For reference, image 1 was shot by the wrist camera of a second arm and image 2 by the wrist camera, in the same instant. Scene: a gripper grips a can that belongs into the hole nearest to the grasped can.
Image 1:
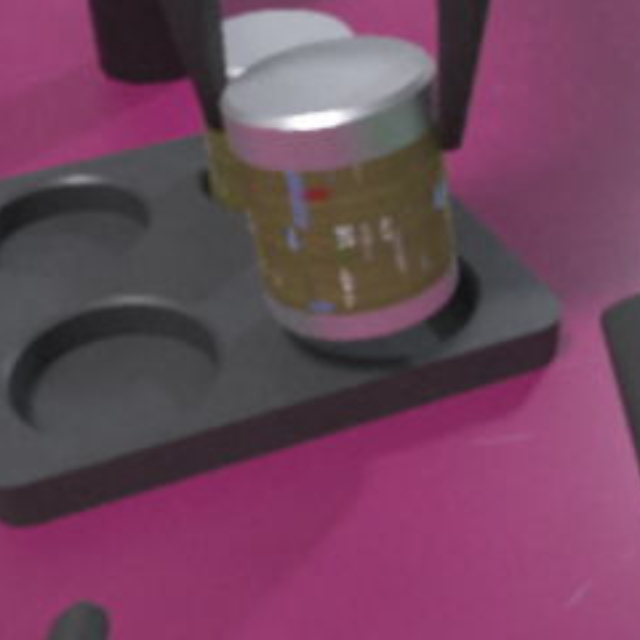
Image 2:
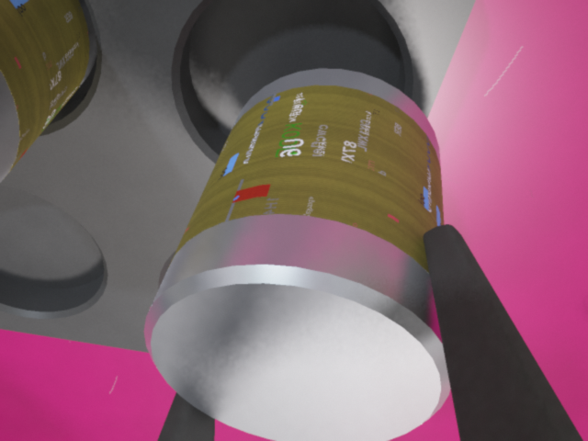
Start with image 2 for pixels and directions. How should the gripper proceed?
Tilt the can's tail end 6.9 degrees to the right and 3.9 degrees nearer to the camera, pivoting on its leading end. Shift the can 12.3 mm to the left and 13.2 mm nearer to the camera. Then push it straight in.

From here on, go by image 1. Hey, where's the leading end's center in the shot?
[362, 288]

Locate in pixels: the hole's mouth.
[375, 289]

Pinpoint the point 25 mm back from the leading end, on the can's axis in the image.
[349, 216]

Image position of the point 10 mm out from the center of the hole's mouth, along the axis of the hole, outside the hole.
[374, 264]

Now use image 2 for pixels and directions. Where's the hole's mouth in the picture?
[291, 94]

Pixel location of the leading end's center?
[332, 161]

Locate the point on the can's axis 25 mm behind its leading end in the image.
[321, 222]

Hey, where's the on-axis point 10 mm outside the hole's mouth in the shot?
[289, 110]

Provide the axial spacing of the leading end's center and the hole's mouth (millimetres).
13.6

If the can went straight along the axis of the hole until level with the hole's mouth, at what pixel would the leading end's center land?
[332, 136]

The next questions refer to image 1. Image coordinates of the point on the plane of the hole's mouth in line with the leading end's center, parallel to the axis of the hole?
[362, 323]
